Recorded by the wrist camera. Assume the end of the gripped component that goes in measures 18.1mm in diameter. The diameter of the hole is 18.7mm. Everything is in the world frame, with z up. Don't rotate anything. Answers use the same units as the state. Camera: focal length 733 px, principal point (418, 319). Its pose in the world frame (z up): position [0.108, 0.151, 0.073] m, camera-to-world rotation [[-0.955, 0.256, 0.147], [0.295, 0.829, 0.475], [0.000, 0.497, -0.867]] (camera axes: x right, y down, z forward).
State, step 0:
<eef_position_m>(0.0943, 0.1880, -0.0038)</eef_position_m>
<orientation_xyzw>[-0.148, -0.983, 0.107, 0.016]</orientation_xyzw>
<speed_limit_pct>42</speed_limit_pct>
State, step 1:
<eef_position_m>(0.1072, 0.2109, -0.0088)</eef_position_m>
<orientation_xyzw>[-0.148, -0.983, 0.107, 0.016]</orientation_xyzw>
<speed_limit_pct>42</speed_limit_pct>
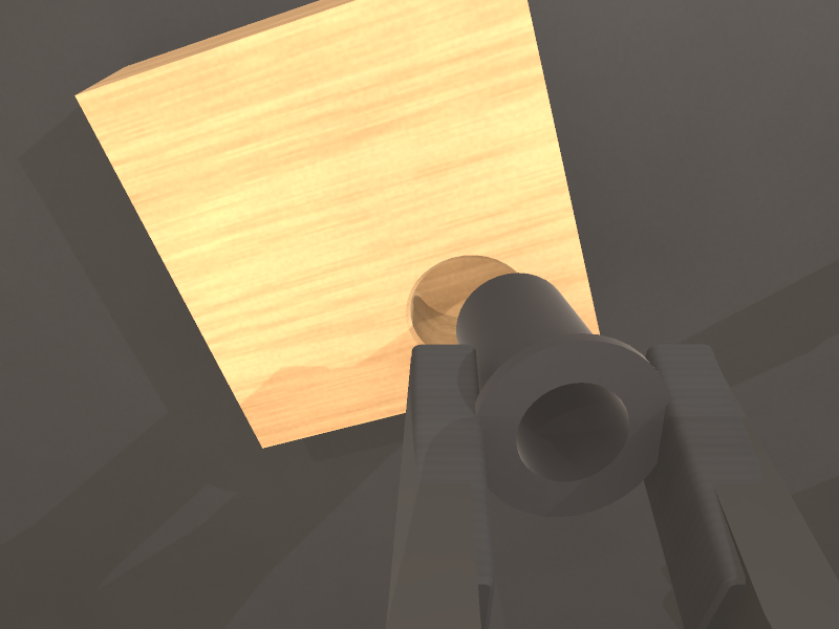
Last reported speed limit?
42%
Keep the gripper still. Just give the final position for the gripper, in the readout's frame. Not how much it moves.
(0.1072, 0.2109, -0.0088)
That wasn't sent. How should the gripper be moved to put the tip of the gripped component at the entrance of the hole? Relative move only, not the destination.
(0.0060, -0.0036, -0.0016)
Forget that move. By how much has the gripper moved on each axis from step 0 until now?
(0.0129, 0.0229, -0.0050)
